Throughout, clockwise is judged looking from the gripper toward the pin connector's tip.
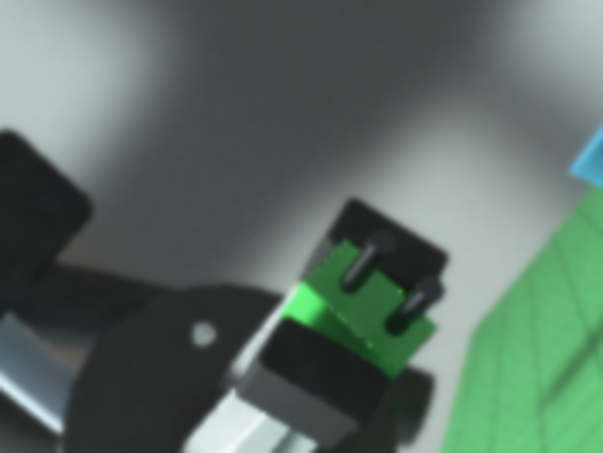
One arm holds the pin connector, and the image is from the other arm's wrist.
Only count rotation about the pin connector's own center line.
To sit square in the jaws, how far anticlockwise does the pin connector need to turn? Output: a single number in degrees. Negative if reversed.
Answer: -14
